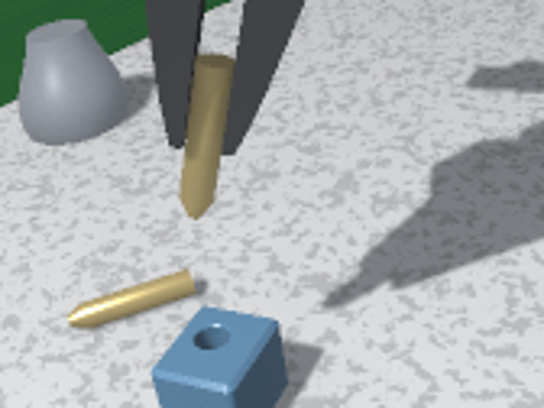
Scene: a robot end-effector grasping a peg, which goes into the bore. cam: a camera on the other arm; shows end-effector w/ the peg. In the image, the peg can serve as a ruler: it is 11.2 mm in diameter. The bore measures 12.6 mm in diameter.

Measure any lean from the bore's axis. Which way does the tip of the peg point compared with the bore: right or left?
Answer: Left
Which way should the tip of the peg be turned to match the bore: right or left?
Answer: Right
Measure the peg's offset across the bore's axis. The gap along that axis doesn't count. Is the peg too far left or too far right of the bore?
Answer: right
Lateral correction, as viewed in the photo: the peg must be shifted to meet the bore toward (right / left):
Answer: Left
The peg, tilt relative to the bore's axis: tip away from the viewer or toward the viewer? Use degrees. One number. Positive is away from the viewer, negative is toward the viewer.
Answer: 4
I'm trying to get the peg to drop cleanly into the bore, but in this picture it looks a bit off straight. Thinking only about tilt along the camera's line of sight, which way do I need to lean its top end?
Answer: Away from the camera
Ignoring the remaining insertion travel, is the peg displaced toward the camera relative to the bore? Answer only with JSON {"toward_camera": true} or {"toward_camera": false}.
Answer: {"toward_camera": false}
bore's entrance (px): (212, 336)
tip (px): (194, 215)
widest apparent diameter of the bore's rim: 37 px
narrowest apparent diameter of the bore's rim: 23 px
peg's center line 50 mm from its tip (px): (214, 69)
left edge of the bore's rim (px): (193, 340)
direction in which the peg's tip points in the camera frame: [-0.16, 0.76, 0.63]
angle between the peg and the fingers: 0 degrees
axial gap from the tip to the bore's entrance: 43.8 mm
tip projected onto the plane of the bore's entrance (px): (216, 325)
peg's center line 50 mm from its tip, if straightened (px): (165, 68)
